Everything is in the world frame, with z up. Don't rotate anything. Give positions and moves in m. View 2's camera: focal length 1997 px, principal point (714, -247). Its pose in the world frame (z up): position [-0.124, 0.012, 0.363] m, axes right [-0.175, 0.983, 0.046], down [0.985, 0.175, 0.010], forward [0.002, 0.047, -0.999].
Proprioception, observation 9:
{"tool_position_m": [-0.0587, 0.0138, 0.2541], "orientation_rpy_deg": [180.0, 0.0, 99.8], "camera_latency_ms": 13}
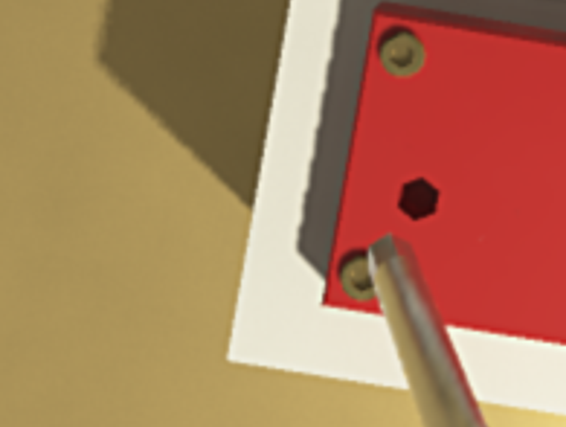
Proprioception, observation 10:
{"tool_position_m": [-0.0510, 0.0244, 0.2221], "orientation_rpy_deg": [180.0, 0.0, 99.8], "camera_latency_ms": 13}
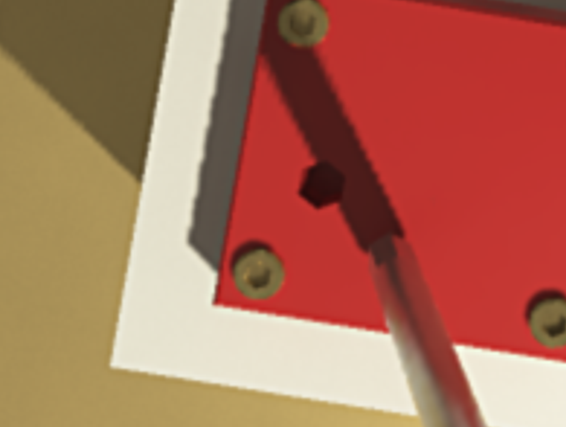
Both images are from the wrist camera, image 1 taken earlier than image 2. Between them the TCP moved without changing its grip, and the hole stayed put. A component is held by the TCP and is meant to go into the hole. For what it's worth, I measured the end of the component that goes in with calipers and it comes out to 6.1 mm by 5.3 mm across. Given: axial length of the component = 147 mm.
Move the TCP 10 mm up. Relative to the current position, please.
[0.0000, 0.0000, 0.0100]
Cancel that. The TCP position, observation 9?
[-0.0587, 0.0138, 0.2541]
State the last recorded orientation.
[180.0, 0.0, 99.8]
